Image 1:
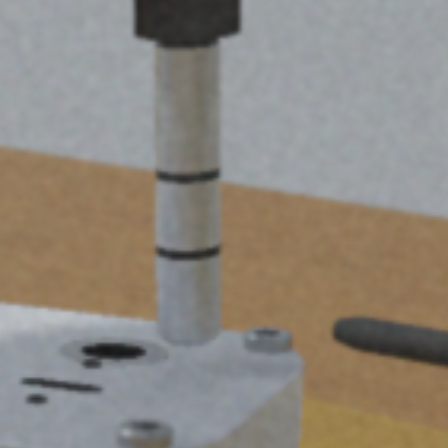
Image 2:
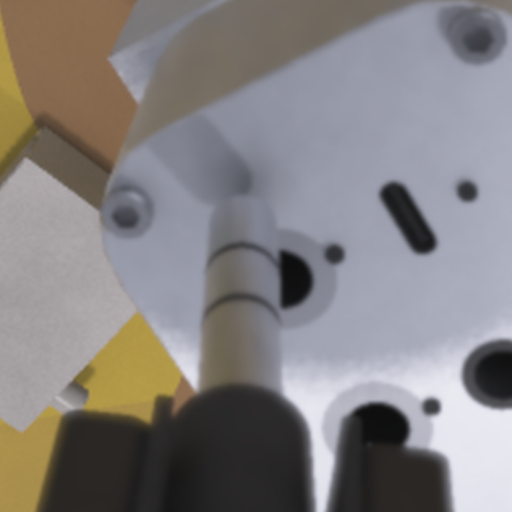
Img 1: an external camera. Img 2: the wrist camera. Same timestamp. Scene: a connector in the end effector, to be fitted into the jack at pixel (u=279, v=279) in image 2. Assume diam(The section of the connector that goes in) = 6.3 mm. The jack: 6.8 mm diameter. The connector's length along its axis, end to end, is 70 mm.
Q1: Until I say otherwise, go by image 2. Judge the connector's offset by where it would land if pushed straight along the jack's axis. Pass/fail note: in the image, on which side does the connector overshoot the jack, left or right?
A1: Left

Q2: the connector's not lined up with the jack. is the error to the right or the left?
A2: to the left

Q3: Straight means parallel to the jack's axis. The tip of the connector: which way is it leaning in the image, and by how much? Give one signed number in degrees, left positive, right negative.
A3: 4°

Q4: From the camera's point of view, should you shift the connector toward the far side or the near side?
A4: The far side

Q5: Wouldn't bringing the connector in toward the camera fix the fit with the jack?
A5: No
